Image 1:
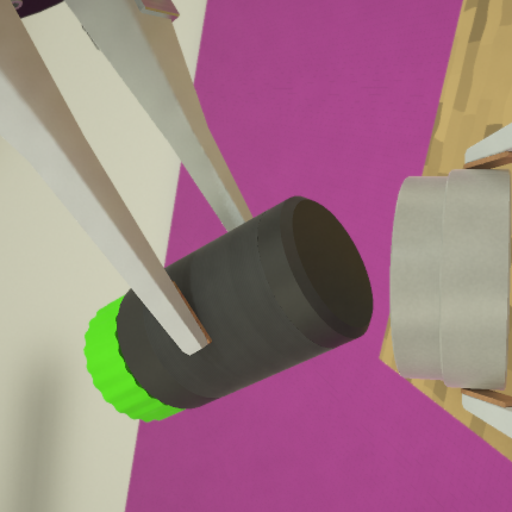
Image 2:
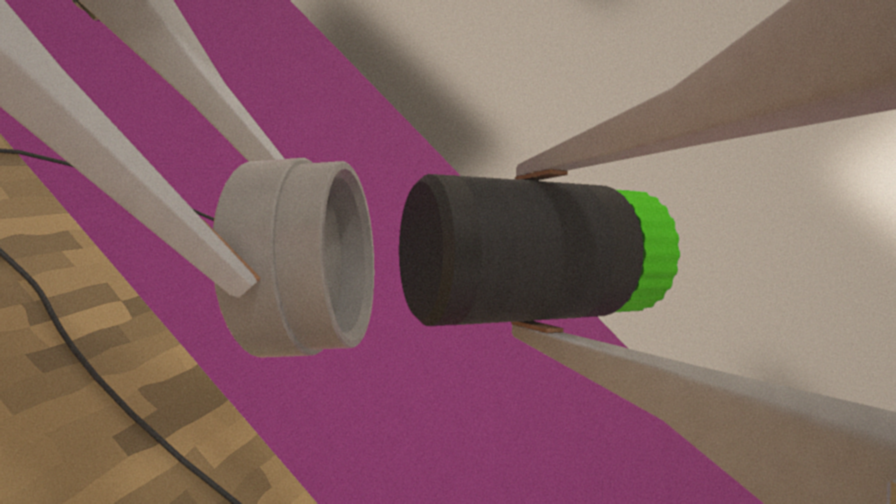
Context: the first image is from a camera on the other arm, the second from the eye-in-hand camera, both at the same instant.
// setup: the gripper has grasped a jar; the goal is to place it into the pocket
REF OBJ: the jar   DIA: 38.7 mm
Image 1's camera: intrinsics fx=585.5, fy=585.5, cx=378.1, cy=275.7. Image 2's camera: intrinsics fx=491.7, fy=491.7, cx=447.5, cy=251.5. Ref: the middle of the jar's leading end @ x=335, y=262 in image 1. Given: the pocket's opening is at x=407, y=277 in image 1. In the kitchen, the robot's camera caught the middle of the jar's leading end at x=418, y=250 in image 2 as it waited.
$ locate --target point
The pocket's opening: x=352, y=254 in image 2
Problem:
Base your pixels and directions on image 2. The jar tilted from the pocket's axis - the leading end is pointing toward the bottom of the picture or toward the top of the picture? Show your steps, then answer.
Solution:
Leading end at x=418, y=250
50 mm back along its center line: x=580, y=250
If it were straight, that would be at x=619, y=239
The difference has a component of 9.9 px toward the bottom of the picture
At about 3.72 px/mm, that's 9.9 / 3.72 = 2.7 mm
Its back end leans asin(2.7 / 50) = 3° that way, so its leading end points toward the top of the picture
Answer: up
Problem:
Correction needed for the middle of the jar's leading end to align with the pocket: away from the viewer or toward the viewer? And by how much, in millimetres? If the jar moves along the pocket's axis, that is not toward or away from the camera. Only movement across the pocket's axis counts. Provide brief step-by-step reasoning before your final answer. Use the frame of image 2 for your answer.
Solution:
Image 2: leading end at x=418, y=250, pocket at x=352, y=254
Image 1: leading end at x=335, y=262, pocket at x=407, y=277
Let g be the gap along the axis, d the offset away from image 2's camera, and s the offset downward in image 2
s ≈ -0.2 mm
In image 2 it looks 16.3 mm out along the axis: 0.96 g + 0.27 d = 16.3
In image 1 it looks -3.2 mm across the axis (down is positive): 0.96 d - 0.28 s = -3.2
Solving: g = 17.9 mm, d = -3.4 mm
Answer: away, 3.4 mm
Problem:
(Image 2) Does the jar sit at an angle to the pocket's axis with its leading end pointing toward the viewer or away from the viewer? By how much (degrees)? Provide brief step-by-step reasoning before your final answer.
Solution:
If it were straight, the jar would be seen about 82° from end-on
It's seen about 109° from end-on
Its back end leans 109 - 82 = 27° away from the viewer, so its leading end points toward the viewer
Answer: toward, 27°
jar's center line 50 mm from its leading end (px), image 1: x=188, y=335
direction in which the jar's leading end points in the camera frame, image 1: [0.85, -0.40, -0.35]
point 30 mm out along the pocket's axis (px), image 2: x=466, y=248
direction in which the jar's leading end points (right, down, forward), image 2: [-0.93, 0.00, -0.38]
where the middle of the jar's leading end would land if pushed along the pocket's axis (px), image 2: x=349, y=253
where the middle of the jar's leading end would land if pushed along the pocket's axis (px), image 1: x=407, y=263
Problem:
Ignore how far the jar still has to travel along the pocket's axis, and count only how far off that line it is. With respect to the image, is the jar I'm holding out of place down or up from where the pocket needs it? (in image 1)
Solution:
up
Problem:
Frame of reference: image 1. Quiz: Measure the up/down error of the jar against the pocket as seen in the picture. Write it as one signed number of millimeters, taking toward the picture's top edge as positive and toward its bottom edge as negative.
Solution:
+3.2 mm
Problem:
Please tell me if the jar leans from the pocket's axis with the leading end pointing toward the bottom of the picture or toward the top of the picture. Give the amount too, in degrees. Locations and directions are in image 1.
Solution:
up, 25°
